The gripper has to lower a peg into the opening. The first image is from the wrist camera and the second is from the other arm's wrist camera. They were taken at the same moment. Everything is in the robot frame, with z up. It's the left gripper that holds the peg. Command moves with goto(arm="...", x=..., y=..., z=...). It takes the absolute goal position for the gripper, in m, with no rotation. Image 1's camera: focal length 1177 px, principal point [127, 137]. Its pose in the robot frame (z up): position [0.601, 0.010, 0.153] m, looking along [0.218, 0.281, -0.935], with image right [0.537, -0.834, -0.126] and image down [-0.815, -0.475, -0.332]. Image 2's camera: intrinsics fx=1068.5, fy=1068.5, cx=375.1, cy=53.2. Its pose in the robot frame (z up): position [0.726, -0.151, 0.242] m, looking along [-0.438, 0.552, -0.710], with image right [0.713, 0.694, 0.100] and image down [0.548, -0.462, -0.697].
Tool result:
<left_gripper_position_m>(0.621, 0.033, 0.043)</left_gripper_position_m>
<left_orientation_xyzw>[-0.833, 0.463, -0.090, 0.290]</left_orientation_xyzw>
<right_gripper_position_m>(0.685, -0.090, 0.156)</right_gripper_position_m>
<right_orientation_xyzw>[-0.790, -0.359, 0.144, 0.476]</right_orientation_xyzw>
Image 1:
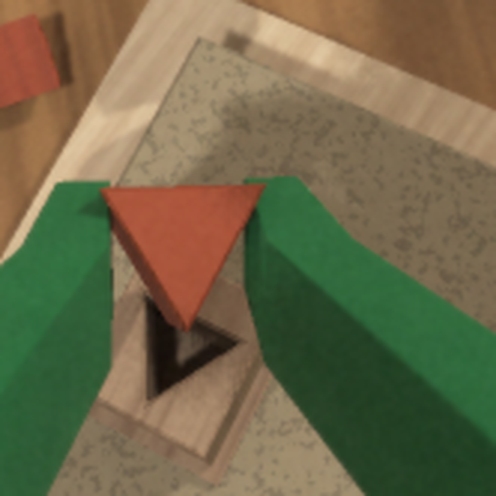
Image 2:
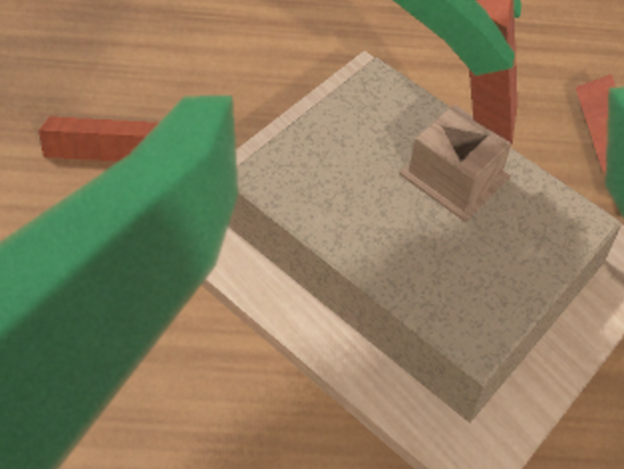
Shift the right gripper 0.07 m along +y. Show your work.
Now at (0.685, -0.090, 0.156)
Move by (0.000, 0.070, 0.000)
x: 0.685 + 0.000 = 0.685
y: -0.090 + 0.070 = -0.020
z: 0.156 + 0.000 = 0.156
Final answer: goto(arm="right", x=0.685, y=-0.020, z=0.156)
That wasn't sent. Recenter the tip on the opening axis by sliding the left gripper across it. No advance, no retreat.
goto(arm="left", x=0.613, y=0.027, z=0.043)
